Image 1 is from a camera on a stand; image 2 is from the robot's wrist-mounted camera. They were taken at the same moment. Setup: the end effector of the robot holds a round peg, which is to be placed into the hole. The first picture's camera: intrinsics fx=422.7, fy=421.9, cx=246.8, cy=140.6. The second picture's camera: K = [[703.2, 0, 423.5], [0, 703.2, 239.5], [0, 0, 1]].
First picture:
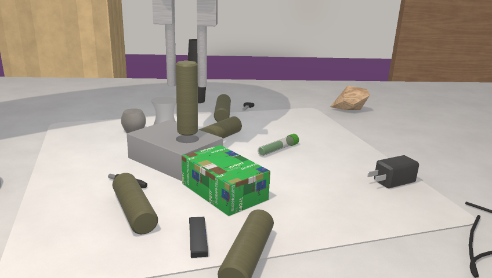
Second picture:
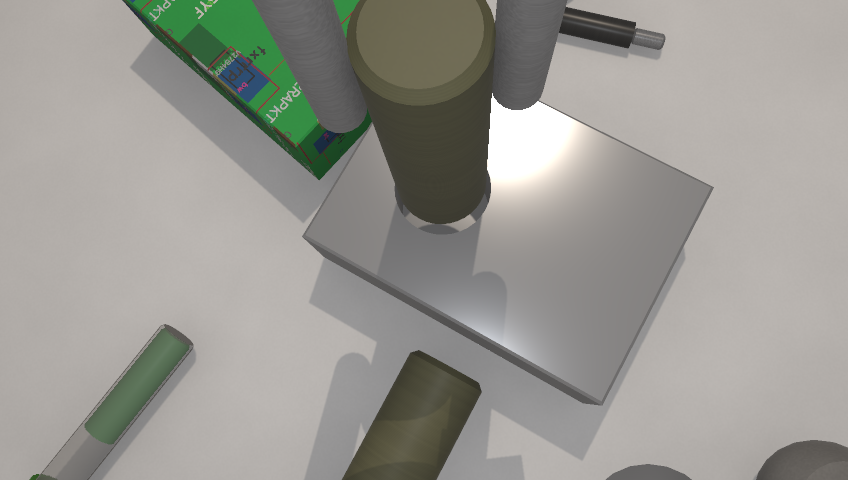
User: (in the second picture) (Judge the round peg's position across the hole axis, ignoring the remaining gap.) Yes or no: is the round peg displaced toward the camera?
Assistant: Yes

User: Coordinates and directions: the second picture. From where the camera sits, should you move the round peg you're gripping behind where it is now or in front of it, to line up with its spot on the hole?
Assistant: Behind
